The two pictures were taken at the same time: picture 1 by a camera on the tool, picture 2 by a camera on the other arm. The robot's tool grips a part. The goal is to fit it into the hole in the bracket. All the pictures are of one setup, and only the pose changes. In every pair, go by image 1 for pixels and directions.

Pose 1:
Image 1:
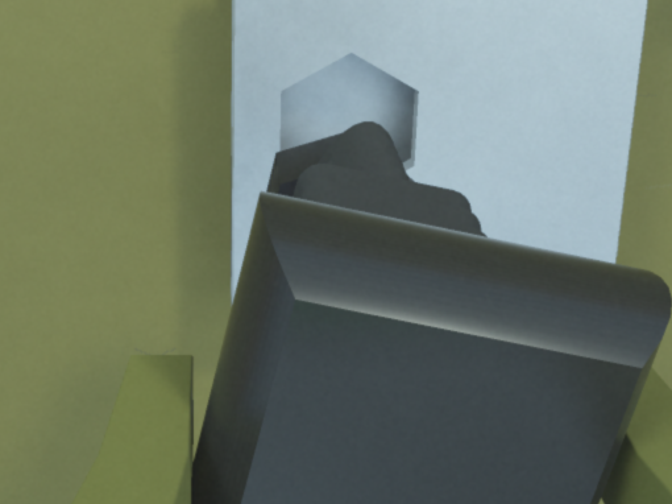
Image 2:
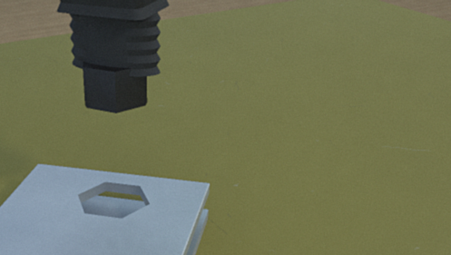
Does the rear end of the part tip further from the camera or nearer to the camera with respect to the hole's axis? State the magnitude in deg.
0°
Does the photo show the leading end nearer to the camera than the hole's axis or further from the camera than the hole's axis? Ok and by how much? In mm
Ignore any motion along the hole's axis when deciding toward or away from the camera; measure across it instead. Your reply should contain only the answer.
3 mm nearer
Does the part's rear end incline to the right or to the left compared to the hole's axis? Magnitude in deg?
0°
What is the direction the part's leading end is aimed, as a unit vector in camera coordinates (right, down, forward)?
[0.00, -0.34, 0.94]
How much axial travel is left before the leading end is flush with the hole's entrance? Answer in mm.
44 mm

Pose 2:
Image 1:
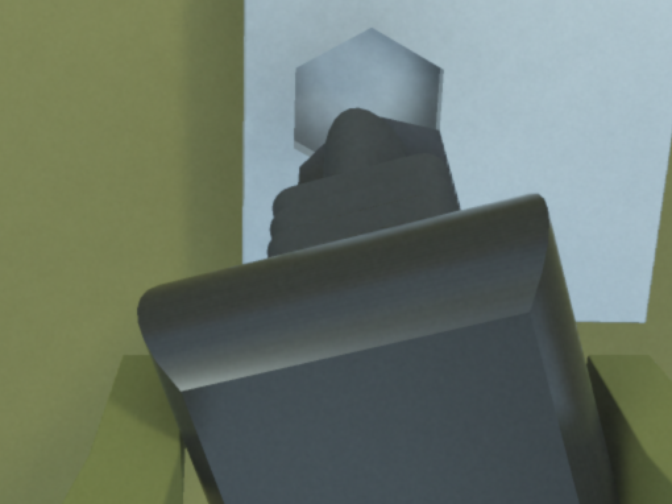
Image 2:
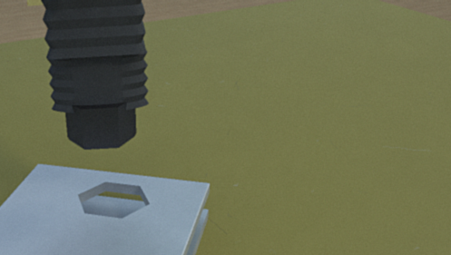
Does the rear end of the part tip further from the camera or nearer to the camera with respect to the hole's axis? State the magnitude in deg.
1° further
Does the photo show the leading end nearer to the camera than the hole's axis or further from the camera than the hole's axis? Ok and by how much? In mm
4 mm further
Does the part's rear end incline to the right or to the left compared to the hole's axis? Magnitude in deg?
4° left
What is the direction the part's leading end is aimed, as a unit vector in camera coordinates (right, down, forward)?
[0.09, -0.39, 0.92]
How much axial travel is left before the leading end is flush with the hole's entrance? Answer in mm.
29 mm

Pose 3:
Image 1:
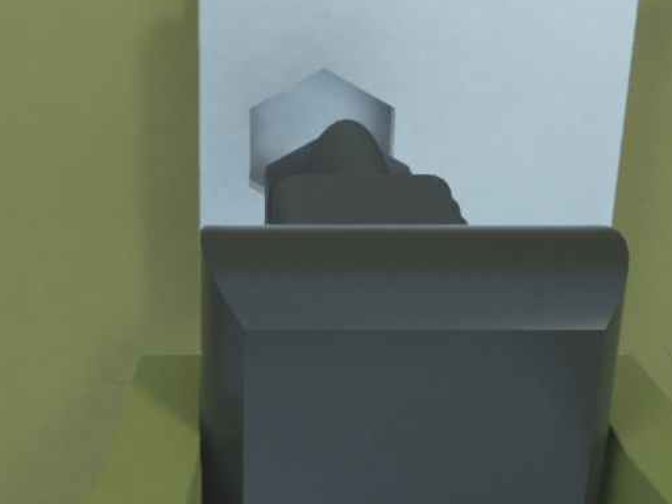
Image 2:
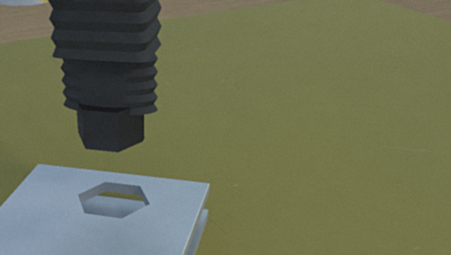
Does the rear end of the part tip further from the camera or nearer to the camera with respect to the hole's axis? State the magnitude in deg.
0°
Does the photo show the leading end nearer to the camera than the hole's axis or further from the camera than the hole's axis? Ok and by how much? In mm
0 mm
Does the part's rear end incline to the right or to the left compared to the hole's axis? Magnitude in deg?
0°
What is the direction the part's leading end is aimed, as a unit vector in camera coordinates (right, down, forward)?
[0.00, -0.34, 0.94]
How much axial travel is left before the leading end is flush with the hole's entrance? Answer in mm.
29 mm

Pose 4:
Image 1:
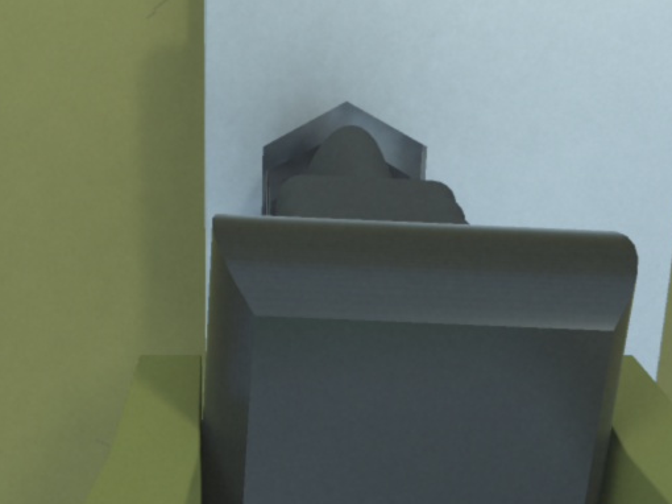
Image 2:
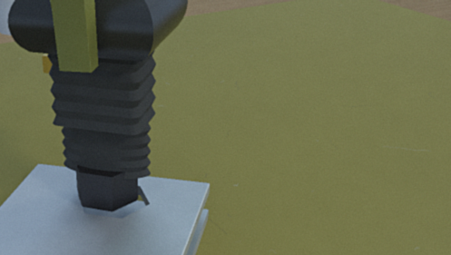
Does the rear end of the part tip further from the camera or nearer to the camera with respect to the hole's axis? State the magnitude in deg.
1° nearer
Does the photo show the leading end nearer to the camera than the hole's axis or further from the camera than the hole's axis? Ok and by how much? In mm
3 mm further
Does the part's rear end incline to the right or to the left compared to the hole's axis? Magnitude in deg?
0°
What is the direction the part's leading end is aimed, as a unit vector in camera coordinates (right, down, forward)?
[0.00, -0.32, 0.95]
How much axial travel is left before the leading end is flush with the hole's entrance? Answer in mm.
0 mm
